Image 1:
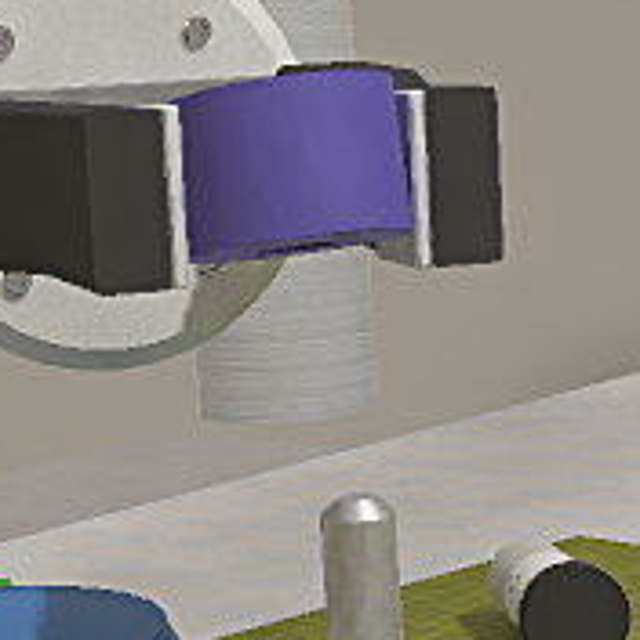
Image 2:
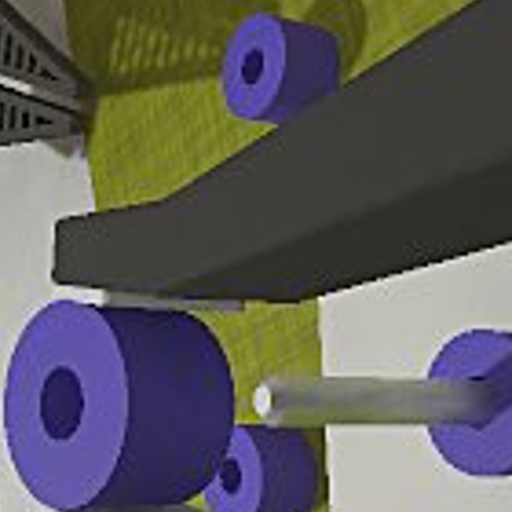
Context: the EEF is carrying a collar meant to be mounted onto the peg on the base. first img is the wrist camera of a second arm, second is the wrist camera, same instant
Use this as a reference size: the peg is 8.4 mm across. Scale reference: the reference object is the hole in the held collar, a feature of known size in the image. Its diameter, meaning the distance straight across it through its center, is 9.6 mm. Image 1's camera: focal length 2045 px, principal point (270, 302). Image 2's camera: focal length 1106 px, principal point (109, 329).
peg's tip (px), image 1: (356, 497)
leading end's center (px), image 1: (298, 247)
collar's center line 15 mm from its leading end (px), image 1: (280, 121)
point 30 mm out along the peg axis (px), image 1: (340, 229)
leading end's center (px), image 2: (167, 406)
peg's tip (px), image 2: (262, 400)
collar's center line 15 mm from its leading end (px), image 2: (81, 404)
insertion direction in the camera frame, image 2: [0.87, 0.04, 0.49]
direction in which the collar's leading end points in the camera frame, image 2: [0.78, 0.06, 0.62]
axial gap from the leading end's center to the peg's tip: 27.3 mm
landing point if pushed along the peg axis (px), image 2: (320, 407)
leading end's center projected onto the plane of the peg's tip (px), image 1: (312, 477)

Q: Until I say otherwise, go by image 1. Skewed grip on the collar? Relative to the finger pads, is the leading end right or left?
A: right

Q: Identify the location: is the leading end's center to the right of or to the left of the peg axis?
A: left

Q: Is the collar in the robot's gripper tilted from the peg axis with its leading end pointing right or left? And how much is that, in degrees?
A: right, 4°

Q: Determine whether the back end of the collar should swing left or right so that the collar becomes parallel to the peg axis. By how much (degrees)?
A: right, 4°

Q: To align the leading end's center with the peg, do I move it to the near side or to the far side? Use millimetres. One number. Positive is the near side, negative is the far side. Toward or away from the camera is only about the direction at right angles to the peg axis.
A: 13.6

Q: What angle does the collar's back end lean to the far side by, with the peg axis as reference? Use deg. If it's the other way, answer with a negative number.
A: 8
